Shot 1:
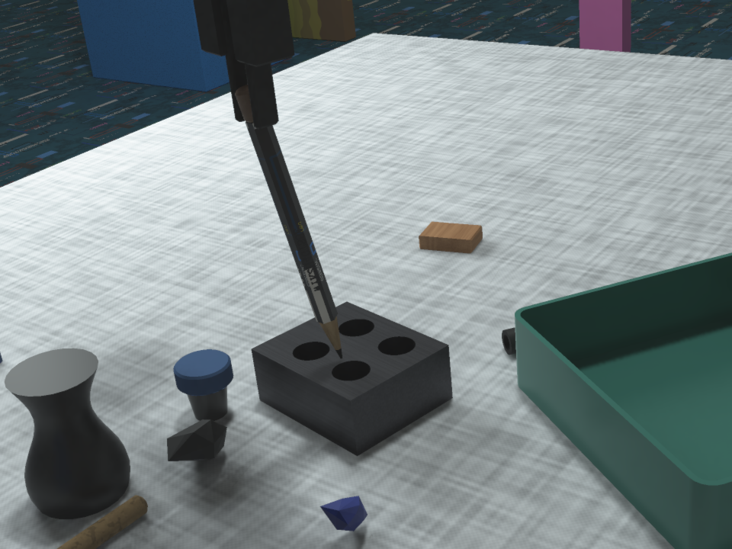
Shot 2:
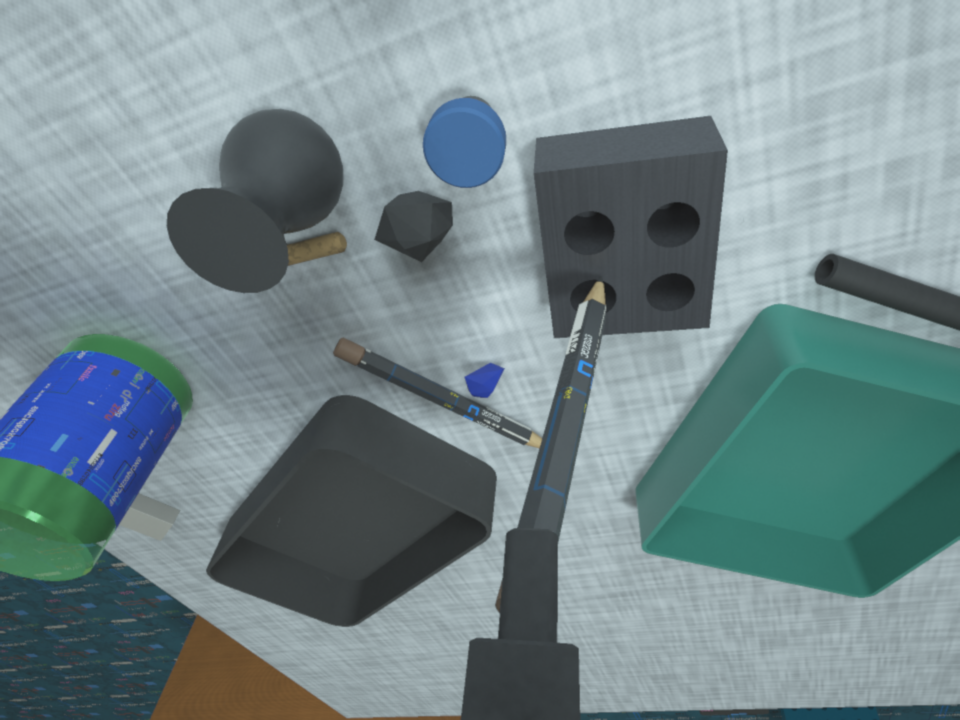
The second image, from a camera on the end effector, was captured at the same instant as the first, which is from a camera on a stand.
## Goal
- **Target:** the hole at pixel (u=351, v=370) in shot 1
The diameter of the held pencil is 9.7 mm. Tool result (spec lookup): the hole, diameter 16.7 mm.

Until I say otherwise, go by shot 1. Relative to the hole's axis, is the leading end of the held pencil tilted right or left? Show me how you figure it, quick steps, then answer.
Leading end at (341, 358)
50 mm back along its center line: (306, 260)
If it were straight, that would be at (328, 253)
The difference has a component of 22.0 px left
At about 2.42 px/mm, that's 22.0 / 2.42 = 9.1 mm
Its back end leans asin(9.1 / 50) = 10° that way, so its leading end points right
So: Right

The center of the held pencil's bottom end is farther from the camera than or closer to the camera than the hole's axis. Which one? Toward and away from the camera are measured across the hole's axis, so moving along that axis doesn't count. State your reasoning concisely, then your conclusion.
Shot 1: leading end at (341, 358), hole at (351, 370)
Shot 2: leading end at (601, 277), hole at (593, 298)
Let g be the gap along the axis, d the offset away from shot 1's camera, and s the offset to the right in shot 1
s ≈ -3.4 mm
In shot 1 it looks 5.9 mm out along the axis: 0.86 g + 0.51 d = 5.9
In shot 2 it looks -7.1 mm out along the axis: 0.6 g - 0.63 d + 0.49 s = -7.1
Solving: g = 1.1 mm, d = 9.7 mm
So: Farther

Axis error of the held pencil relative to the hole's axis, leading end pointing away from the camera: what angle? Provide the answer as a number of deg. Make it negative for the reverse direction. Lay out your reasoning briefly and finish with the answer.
Leading end at (341, 358)
50 mm back along its center line: (306, 260)
If it were straight, that would be at (328, 253)
The difference has a component of 1.8 px closer to the camera
At about 1.0 px/mm, that's 1.8 / 1.0 = 1.8 mm
Its back end leans asin(1.8 / 50) = 2° that way, so its leading end points farther from the camera
So: 2

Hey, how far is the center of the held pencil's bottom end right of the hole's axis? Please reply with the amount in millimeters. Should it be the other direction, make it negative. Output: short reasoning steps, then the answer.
Leading end at (341, 358), hole at (351, 370)
Gap along the axis ≈ 1.1 mm
Pushed straight in, it lands at (341, 360)
Its miss has a component of 8.0 px left
Scale that way ≈ 2.32 px/mm
Offset = 8.0 / 2.32 = 3.4 mm
So: -3.4
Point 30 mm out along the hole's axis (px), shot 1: (343, 308)
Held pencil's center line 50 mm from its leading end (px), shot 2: (579, 366)
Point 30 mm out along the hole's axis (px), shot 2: (596, 353)
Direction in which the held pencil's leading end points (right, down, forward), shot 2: [0.27, -0.61, 0.74]
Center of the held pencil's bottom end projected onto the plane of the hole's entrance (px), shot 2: (601, 275)

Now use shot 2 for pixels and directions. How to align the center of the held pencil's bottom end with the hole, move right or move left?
Left

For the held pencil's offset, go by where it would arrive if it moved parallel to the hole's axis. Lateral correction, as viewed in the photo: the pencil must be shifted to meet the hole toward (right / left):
Left
